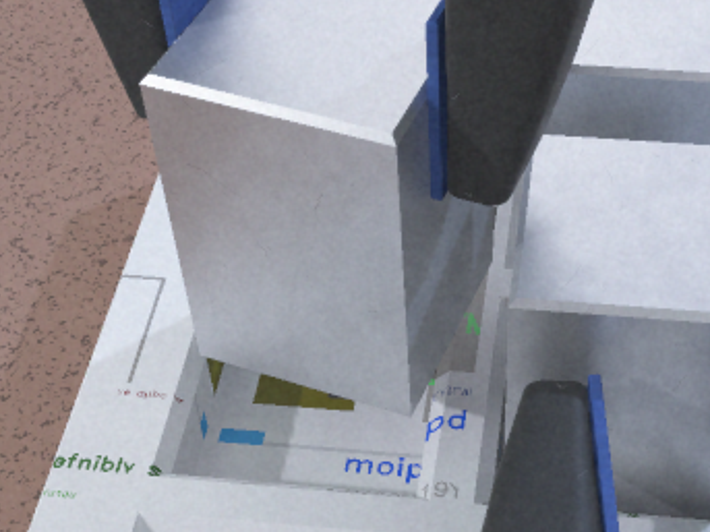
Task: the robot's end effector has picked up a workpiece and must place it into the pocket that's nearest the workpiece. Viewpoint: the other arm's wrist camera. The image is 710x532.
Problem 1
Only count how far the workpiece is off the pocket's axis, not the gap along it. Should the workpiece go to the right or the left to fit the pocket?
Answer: It should go to the left.
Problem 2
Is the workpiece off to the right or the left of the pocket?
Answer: It's off to the right.
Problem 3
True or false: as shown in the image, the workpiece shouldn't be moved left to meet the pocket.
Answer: False
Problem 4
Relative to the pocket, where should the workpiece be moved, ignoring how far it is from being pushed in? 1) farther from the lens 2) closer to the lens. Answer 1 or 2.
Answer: 2
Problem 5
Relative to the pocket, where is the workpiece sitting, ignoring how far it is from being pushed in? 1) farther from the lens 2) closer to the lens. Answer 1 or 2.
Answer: 1
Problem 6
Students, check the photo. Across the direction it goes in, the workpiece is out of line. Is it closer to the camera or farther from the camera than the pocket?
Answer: Farther
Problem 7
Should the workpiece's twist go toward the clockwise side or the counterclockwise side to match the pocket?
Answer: counterclockwise
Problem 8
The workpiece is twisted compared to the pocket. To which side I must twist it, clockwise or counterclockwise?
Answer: Counterclockwise
